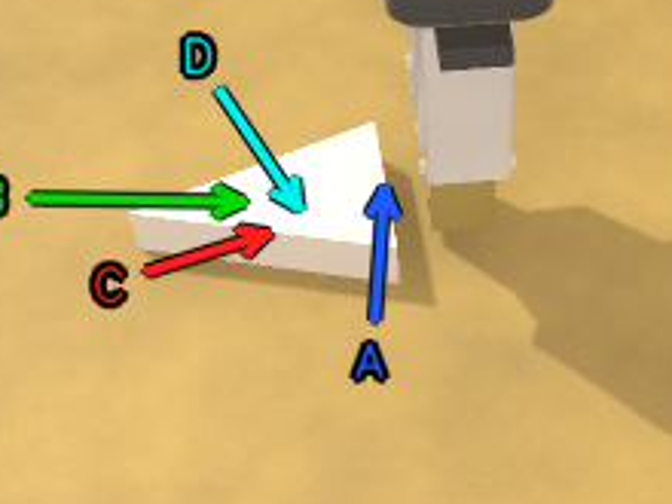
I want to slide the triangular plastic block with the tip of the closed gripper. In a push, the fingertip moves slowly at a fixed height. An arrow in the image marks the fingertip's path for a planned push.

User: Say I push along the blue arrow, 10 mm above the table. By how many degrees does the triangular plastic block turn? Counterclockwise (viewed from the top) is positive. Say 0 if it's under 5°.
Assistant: 49
